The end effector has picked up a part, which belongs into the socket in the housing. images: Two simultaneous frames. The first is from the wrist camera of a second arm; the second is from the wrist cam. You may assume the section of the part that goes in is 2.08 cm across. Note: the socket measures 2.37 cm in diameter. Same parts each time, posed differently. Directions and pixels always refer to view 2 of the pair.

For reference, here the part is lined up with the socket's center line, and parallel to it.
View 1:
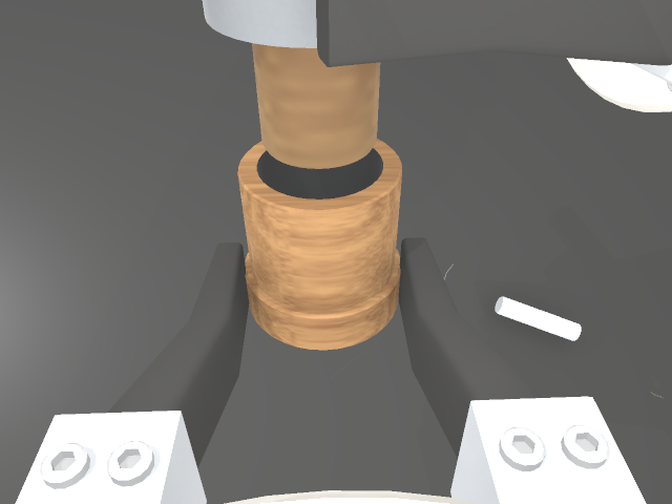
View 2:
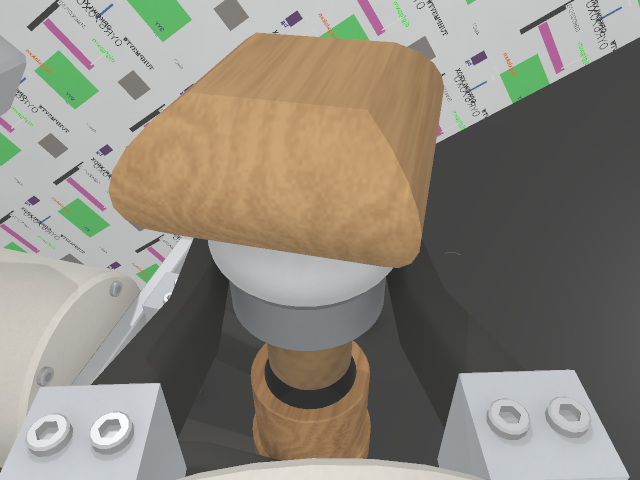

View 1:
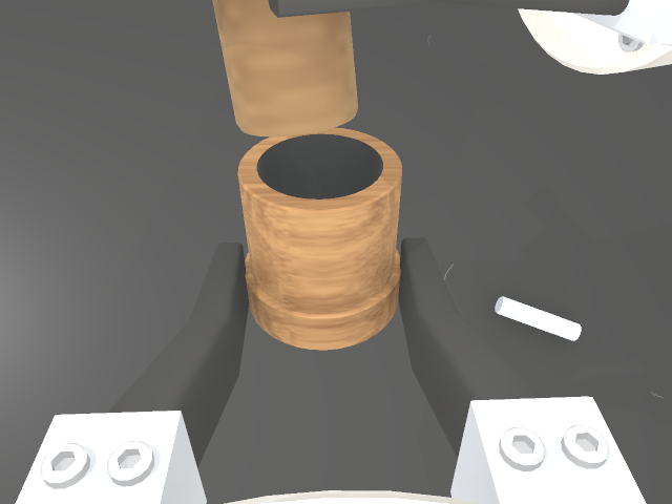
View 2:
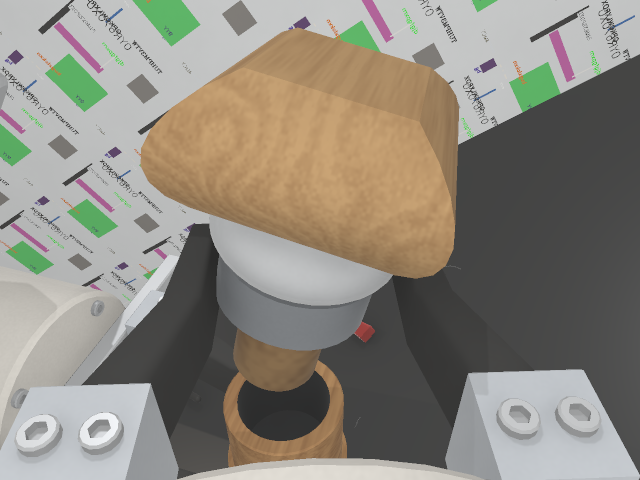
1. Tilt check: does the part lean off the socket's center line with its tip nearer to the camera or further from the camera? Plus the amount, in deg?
0 degrees

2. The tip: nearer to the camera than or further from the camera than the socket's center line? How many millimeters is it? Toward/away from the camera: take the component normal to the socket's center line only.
Further, 5 mm
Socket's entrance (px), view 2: (283, 398)
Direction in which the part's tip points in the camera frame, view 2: [-0.22, 0.79, 0.57]

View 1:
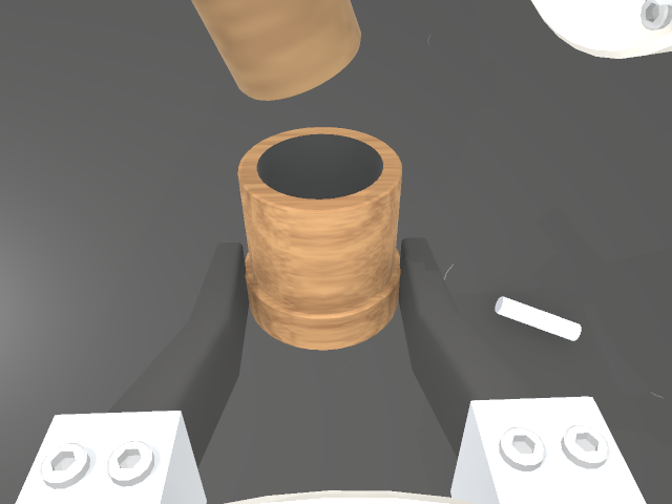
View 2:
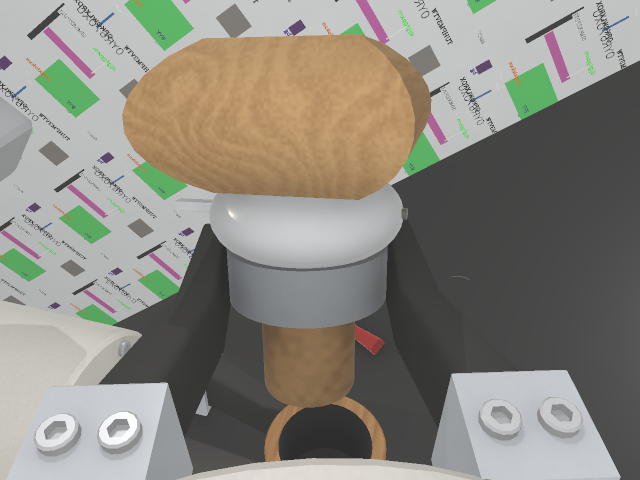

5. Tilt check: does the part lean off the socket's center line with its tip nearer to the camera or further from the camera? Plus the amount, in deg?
Nearer, 21 degrees

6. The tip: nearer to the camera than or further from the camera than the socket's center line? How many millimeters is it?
Further, 4 mm
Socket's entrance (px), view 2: (325, 444)
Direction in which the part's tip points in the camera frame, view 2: [0.01, 0.95, 0.31]

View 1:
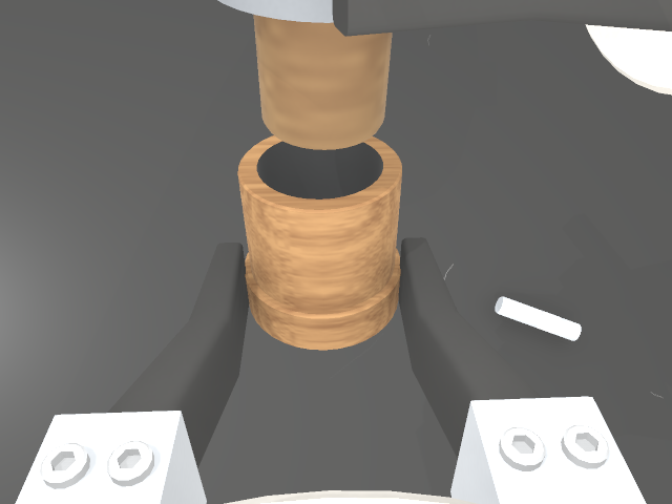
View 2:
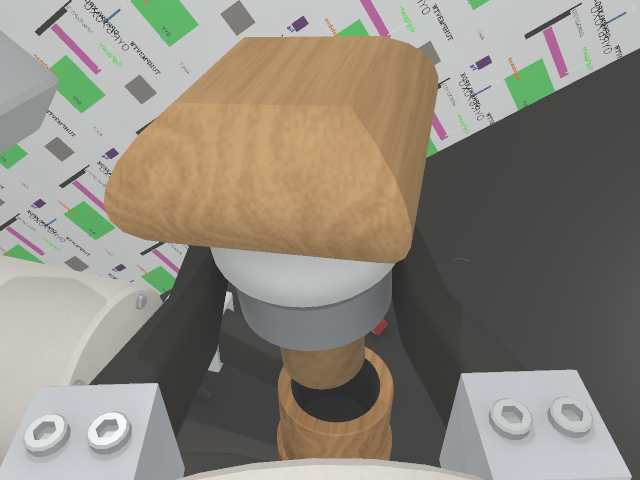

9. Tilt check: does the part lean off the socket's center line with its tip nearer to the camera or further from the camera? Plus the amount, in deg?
0 degrees

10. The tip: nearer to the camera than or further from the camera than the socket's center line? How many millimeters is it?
0 mm
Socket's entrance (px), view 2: (335, 382)
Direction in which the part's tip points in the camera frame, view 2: [0.08, 0.78, 0.62]
